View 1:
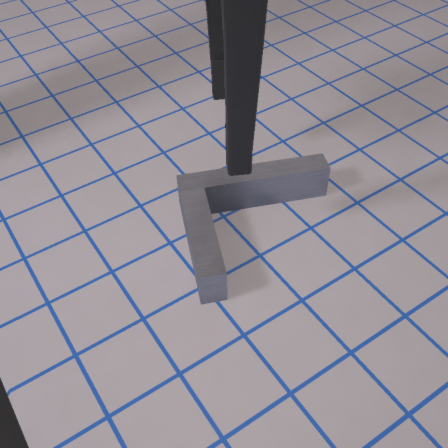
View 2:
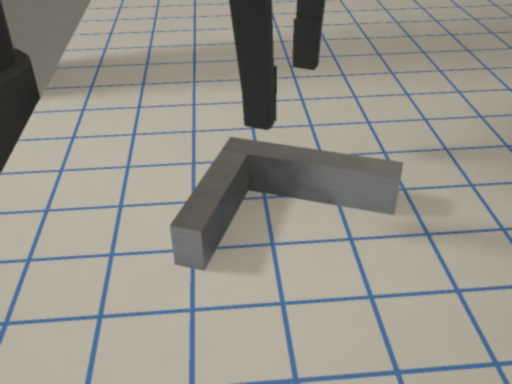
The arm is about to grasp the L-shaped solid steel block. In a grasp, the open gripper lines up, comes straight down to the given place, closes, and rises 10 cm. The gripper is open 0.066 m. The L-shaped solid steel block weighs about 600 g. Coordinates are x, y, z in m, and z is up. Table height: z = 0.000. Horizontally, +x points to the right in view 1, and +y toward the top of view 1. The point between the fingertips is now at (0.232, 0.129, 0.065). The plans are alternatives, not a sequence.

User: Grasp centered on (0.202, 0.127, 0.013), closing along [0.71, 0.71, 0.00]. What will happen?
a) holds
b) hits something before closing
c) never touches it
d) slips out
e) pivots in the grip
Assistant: d

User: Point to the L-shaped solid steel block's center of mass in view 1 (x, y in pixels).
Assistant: (233, 208)

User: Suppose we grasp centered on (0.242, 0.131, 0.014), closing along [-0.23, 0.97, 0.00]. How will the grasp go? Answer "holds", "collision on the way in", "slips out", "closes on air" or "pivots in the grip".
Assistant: holds

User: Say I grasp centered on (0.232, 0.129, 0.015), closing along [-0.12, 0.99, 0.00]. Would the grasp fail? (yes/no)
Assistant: no

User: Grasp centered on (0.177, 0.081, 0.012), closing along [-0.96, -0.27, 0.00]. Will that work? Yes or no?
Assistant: No
